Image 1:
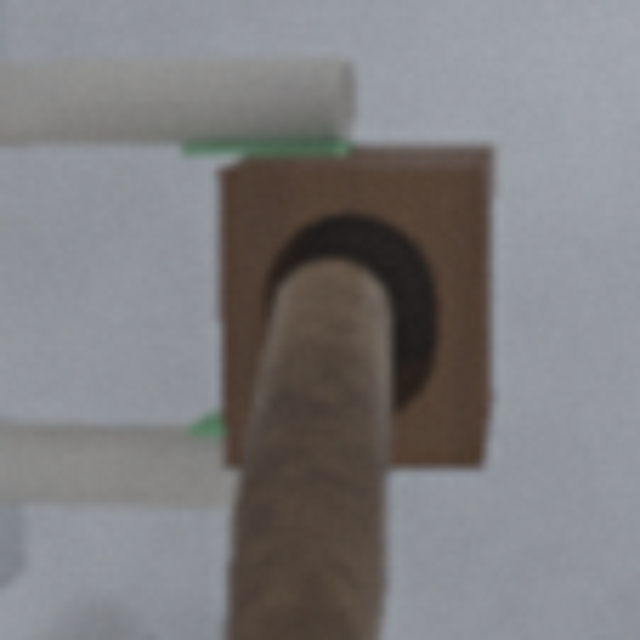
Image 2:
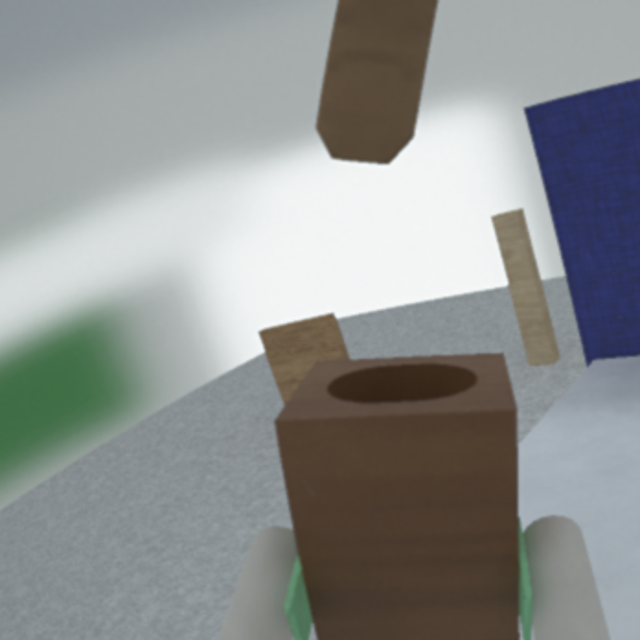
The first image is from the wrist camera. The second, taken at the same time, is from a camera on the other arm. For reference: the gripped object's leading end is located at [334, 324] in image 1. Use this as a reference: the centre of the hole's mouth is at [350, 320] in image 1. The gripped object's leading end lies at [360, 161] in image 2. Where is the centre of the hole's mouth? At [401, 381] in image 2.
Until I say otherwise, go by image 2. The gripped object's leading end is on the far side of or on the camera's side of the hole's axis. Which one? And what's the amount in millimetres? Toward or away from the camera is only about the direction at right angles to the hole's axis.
Far side, 2 mm
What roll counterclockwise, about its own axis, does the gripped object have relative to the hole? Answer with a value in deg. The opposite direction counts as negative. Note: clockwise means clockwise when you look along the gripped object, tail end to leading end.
2
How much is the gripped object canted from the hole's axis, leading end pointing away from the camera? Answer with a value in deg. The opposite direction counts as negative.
-3
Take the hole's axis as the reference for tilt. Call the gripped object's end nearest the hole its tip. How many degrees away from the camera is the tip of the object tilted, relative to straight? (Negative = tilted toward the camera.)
-3°
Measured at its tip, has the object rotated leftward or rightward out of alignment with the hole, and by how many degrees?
Leftward, 10°
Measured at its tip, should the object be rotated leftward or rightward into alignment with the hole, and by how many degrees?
Rightward, 10°
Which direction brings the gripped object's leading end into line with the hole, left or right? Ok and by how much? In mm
Right, 4 mm
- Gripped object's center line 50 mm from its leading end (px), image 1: [306, 585]
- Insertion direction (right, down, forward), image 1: [-0.05, -0.22, 0.97]
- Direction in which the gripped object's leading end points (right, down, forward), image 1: [-0.11, -0.39, 0.92]
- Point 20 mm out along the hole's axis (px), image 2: [393, 238]
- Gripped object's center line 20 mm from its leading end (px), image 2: [383, 21]
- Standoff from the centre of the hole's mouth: 31 mm
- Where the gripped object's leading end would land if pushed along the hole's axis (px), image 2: [374, 379]
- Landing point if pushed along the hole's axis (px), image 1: [368, 278]
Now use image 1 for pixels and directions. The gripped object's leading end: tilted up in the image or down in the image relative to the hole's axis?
Up
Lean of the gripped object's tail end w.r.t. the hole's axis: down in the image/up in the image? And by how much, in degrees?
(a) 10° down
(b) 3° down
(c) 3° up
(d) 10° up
a
